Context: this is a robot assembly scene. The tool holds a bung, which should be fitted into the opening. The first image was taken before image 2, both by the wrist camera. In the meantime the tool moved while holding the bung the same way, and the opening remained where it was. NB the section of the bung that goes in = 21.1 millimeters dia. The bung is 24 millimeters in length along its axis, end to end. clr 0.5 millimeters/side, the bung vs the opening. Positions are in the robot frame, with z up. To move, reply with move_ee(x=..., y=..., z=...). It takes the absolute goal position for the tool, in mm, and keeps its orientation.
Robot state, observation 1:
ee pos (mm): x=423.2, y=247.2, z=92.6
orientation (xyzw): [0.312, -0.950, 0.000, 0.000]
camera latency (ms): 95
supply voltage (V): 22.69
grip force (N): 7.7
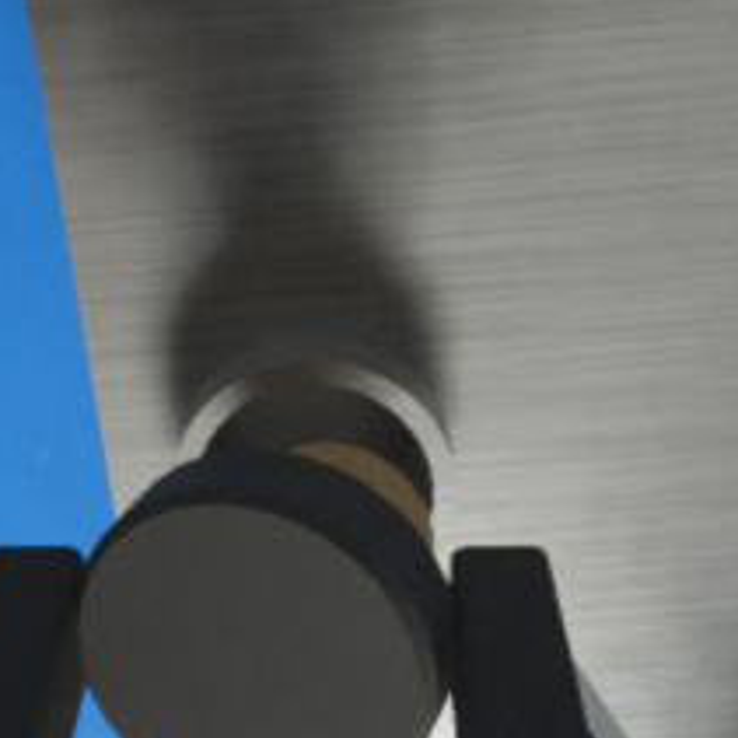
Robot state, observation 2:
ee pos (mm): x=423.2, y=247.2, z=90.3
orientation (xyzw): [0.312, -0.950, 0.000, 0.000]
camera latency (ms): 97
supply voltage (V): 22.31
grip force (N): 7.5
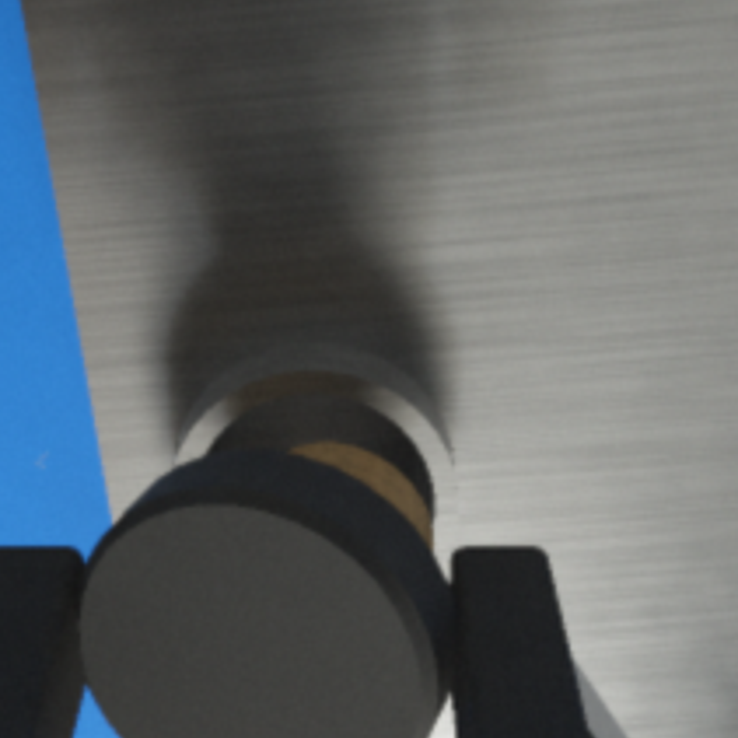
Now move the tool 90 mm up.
move_ee(x=423.2, y=247.2, z=180.3)
